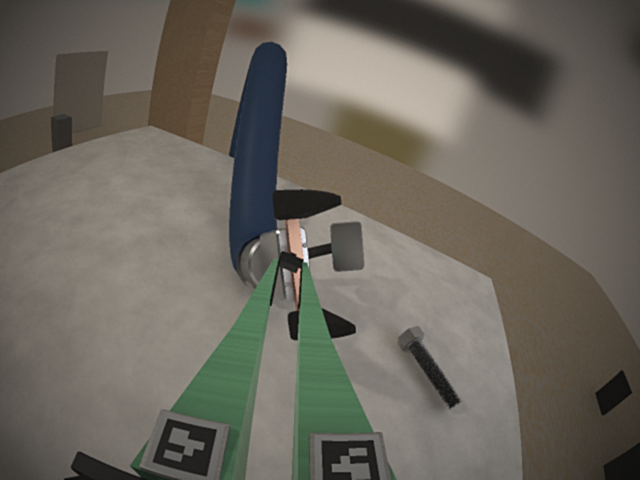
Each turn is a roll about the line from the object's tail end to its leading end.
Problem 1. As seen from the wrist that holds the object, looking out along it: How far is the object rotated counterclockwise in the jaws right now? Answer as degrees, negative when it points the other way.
-16
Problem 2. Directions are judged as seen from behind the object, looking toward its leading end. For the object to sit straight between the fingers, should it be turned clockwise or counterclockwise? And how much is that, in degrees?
Counterclockwise, 16°
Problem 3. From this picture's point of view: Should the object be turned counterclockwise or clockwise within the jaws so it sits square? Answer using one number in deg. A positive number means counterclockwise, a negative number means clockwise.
16
